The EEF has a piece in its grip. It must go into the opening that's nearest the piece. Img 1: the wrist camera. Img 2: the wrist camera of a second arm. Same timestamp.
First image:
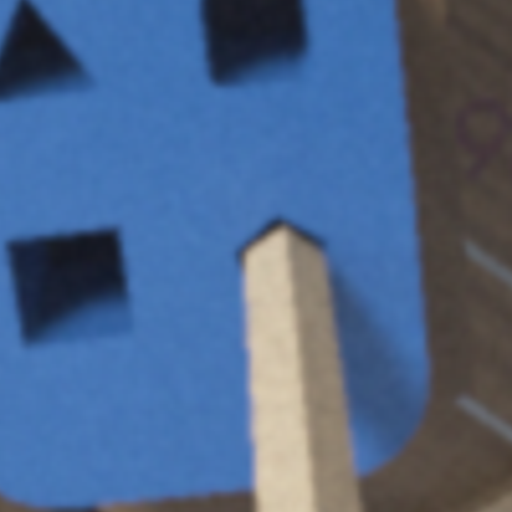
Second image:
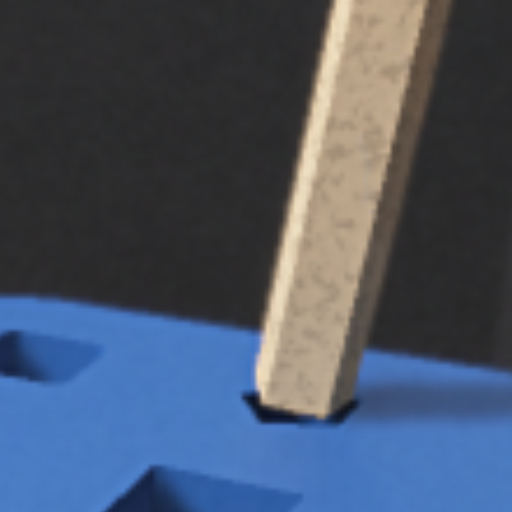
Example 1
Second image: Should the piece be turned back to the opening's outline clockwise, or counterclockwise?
counterclockwise
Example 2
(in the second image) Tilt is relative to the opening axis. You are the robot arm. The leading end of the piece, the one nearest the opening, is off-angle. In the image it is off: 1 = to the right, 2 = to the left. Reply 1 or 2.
2
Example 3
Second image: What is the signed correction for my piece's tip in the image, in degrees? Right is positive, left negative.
7°
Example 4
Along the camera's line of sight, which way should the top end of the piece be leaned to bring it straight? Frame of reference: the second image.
Away from the camera
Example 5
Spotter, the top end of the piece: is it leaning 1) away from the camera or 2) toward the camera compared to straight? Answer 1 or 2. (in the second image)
2
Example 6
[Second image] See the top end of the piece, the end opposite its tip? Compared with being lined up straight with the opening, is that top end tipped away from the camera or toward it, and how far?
Toward the camera, 2 degrees.
